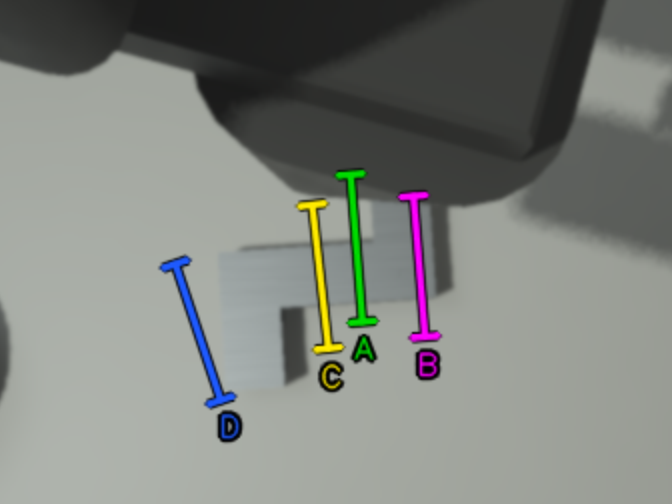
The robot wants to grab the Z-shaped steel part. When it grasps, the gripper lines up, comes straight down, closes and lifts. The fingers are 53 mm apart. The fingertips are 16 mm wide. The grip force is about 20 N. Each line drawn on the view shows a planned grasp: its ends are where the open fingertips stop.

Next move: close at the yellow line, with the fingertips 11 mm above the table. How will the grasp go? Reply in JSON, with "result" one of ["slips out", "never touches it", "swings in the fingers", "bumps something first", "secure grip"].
{"result": "secure grip"}
